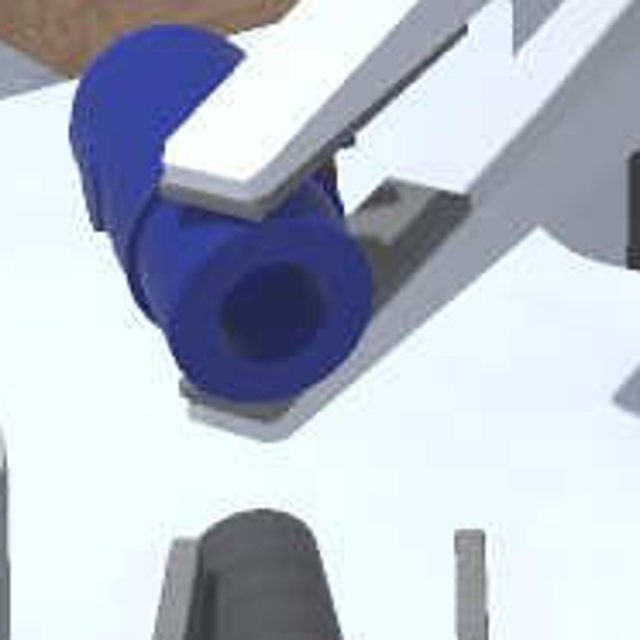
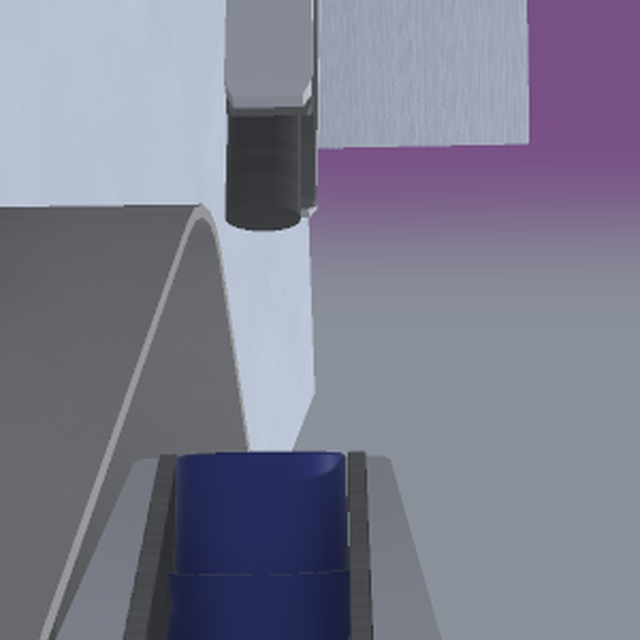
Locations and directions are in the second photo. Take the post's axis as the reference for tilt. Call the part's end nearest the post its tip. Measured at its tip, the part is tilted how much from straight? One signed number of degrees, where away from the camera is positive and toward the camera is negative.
-7°

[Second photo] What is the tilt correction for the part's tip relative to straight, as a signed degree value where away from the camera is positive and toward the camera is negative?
+7°

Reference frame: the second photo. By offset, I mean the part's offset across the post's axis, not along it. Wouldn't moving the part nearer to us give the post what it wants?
No
